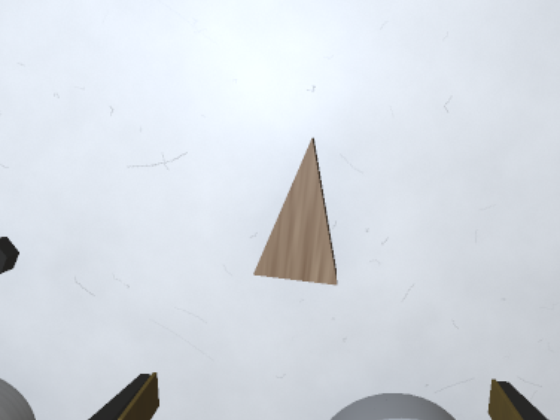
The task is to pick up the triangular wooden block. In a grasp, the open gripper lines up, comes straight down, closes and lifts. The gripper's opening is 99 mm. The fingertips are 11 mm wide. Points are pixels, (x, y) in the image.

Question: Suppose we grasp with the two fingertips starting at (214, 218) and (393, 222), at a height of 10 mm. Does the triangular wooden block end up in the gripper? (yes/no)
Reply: yes
